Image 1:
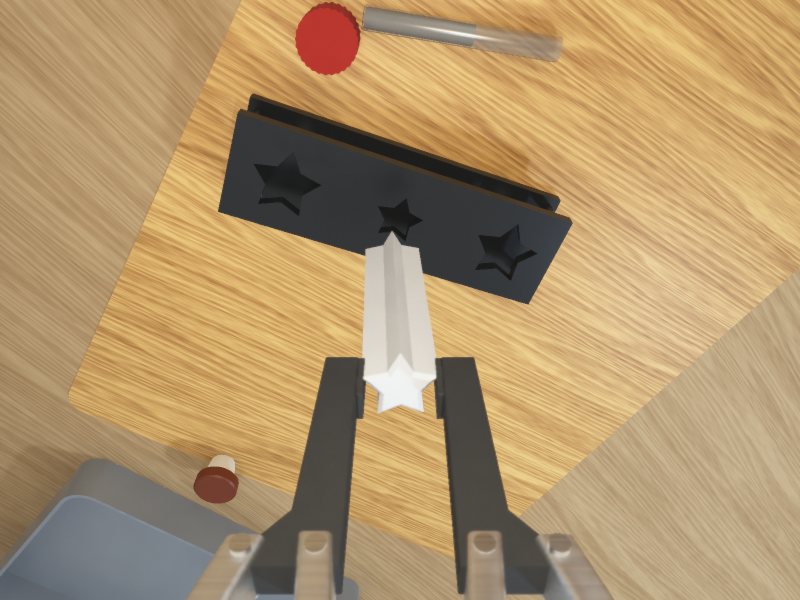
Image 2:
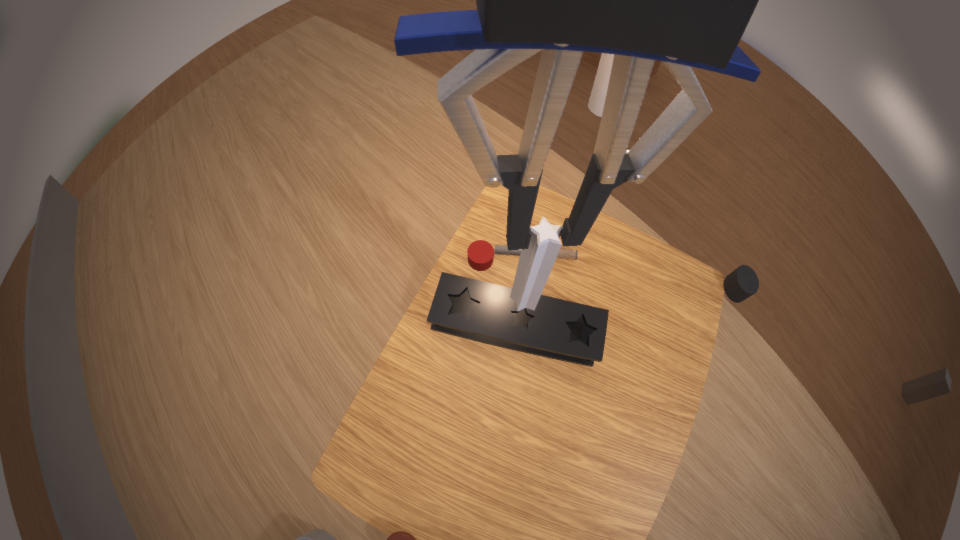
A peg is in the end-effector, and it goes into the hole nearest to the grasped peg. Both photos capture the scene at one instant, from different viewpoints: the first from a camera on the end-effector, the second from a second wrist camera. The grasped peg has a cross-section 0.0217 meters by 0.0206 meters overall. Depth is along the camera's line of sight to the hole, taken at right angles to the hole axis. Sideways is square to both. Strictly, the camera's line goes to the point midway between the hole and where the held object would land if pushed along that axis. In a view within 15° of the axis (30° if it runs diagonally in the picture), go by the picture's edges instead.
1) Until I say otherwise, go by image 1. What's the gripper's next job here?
Swing the peg's tail end 2° to the left and 5° further from the camera, pivoting on its tip. Twist it 19° clockwise, as seen from its tail end. Move the peg 2.4 mm to the right and 1.9 mm further from the camera. Then guide it straight in.
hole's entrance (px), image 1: (398, 220)
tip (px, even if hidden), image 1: (392, 255)
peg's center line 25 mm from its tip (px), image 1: (393, 282)
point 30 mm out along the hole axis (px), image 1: (398, 250)
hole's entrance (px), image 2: (521, 317)
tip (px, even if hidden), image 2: (524, 300)
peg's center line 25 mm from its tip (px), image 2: (528, 286)
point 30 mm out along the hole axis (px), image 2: (526, 306)
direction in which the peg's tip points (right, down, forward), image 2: [-0.03, 0.49, 0.87]
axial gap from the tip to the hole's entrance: 37.8 mm
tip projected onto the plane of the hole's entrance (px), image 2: (519, 315)
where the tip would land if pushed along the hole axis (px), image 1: (393, 216)
